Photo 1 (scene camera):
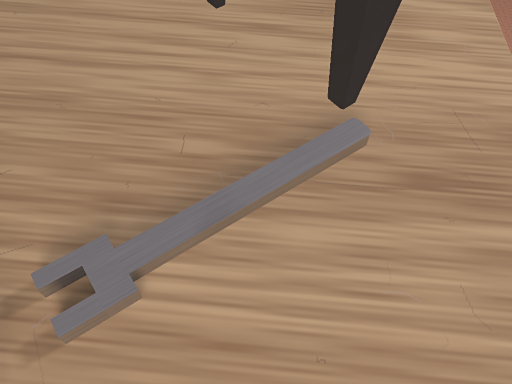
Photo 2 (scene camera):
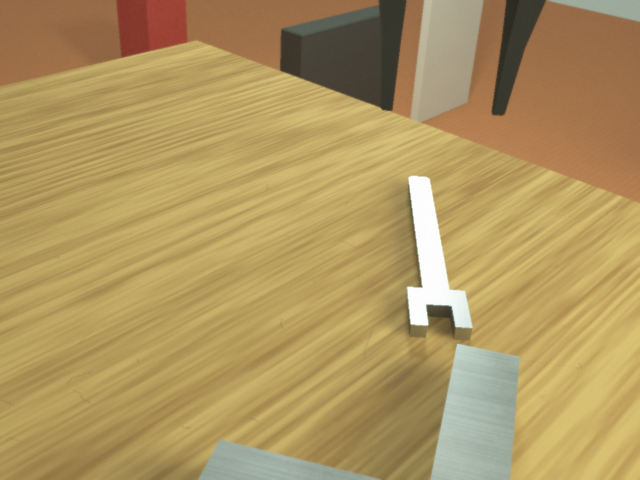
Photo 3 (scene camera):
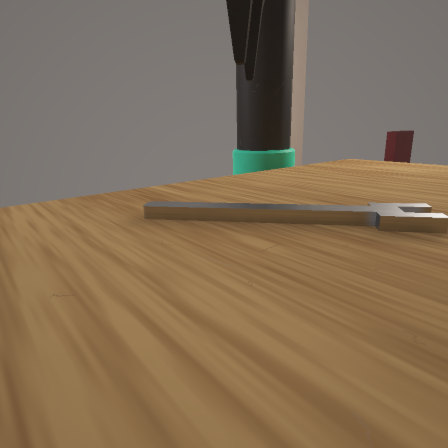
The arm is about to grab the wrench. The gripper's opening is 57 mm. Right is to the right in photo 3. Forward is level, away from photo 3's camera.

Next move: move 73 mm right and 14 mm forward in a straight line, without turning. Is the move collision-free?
Yes
